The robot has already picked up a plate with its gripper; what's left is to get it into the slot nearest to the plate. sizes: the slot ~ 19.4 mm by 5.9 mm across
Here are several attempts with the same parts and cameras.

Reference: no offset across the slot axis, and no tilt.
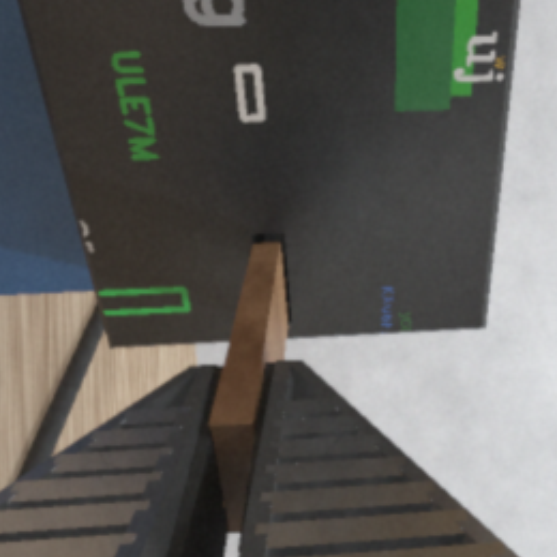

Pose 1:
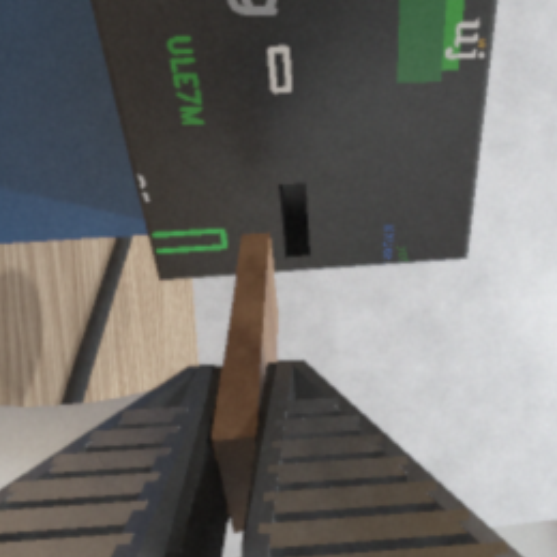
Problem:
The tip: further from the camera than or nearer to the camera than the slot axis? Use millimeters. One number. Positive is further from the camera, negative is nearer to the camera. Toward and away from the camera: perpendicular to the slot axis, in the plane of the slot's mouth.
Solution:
-4.7
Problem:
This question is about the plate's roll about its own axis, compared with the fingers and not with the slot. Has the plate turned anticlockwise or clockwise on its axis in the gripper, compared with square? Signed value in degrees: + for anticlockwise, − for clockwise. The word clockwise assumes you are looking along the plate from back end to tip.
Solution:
0
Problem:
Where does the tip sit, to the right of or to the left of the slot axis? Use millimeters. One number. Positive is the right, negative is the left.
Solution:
-6.3
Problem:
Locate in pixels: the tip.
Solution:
[261, 275]
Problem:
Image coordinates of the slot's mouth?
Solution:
[295, 221]
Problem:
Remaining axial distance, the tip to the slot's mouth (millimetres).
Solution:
26.0 mm

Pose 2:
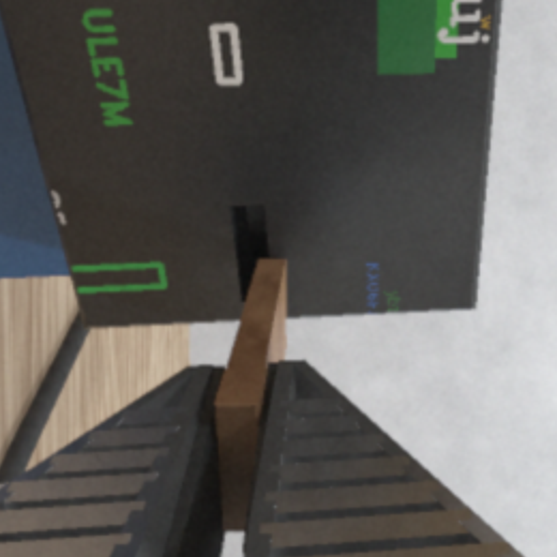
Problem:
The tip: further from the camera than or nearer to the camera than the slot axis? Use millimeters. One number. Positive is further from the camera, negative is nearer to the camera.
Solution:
8.7
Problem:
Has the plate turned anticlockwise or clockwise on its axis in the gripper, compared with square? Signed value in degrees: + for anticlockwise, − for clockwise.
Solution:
-3
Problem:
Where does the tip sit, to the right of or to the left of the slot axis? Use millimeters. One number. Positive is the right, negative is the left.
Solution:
5.3
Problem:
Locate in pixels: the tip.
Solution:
[273, 304]
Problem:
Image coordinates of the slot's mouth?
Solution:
[252, 255]
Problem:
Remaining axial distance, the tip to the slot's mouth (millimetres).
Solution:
1.1 mm

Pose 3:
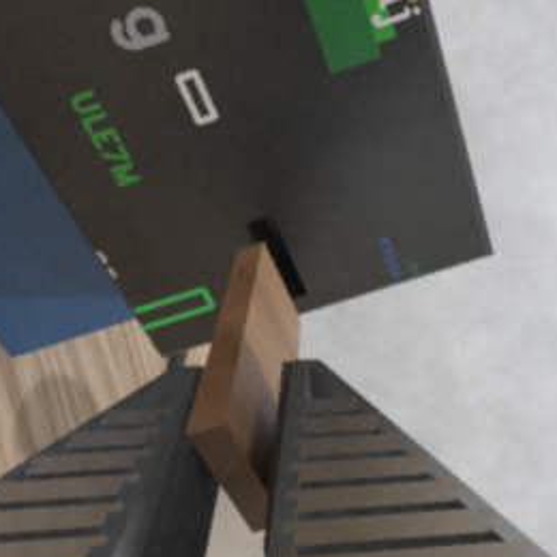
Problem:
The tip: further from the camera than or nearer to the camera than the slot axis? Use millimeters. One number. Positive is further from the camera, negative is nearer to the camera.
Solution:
-0.5
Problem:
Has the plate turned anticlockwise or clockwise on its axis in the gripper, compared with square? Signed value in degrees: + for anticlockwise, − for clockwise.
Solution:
17
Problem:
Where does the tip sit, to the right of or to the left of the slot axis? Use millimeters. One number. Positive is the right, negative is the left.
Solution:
-0.3
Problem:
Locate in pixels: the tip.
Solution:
[270, 286]
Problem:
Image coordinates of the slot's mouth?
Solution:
[276, 260]
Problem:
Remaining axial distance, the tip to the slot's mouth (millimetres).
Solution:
10.1 mm

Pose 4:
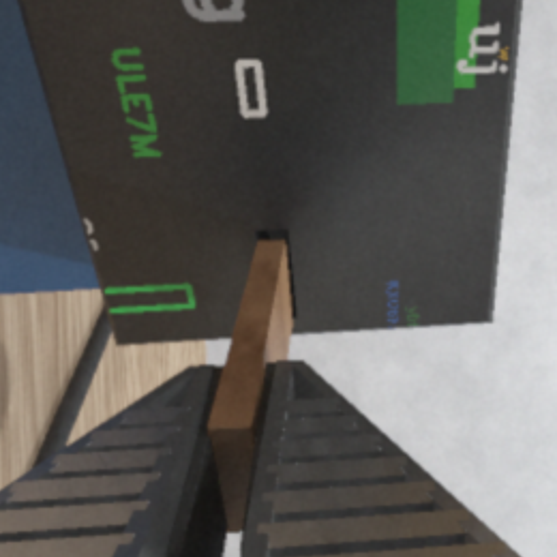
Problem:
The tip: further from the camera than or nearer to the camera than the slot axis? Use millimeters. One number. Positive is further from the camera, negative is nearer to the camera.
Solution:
0.1
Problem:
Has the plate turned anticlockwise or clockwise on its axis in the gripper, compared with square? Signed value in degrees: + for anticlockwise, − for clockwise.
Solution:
0
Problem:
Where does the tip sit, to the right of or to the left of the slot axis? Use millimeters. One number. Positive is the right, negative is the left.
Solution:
0.0
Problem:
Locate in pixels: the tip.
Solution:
[275, 283]
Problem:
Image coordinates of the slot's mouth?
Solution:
[276, 276]
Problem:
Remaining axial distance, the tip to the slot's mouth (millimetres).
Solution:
2.3 mm

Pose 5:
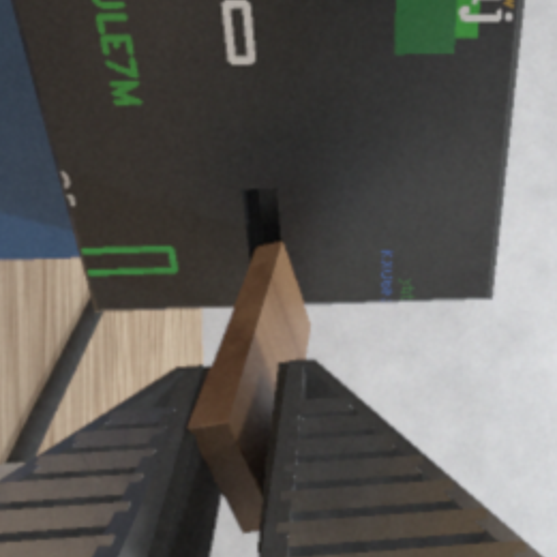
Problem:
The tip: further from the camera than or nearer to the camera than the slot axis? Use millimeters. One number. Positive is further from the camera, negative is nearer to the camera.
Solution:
8.4
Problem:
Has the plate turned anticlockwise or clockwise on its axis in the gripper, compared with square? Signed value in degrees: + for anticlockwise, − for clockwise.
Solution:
13
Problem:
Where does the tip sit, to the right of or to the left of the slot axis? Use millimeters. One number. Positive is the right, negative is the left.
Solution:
5.3
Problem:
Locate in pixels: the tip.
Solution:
[285, 286]
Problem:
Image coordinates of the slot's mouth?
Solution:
[264, 240]
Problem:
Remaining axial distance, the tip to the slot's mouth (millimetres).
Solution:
0.4 mm

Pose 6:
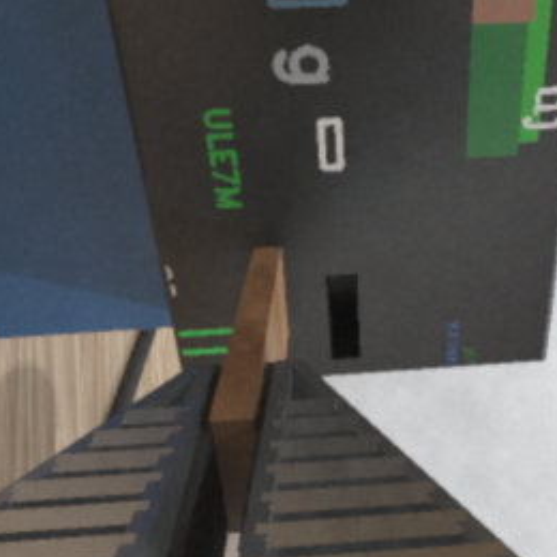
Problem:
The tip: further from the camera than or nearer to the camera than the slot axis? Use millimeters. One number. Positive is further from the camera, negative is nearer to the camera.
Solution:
-6.7
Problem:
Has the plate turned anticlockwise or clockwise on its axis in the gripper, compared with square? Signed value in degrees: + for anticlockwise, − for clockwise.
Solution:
0
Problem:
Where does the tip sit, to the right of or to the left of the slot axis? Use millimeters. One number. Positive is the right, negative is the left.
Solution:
-13.6
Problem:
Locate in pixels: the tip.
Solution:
[271, 291]
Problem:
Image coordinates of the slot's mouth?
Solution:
[343, 318]
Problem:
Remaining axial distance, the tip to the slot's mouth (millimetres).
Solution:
2.0 mm

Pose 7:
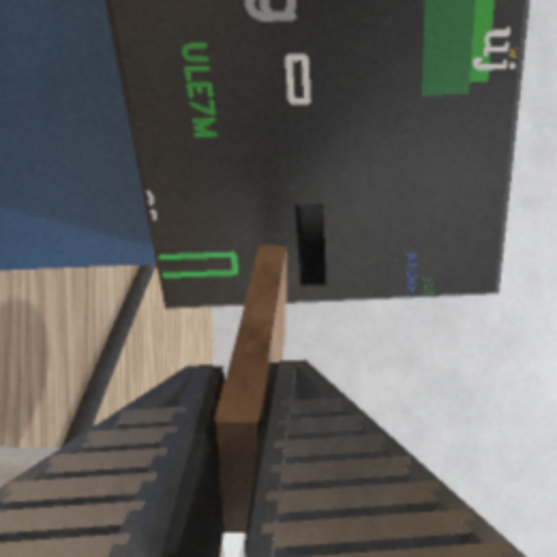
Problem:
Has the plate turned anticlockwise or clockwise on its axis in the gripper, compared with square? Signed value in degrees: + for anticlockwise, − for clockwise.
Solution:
-4
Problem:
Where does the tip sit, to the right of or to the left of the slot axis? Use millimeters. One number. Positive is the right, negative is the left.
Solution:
-6.3
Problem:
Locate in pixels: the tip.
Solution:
[273, 289]
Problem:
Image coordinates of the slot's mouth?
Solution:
[311, 246]
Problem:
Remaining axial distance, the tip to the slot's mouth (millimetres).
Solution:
16.2 mm
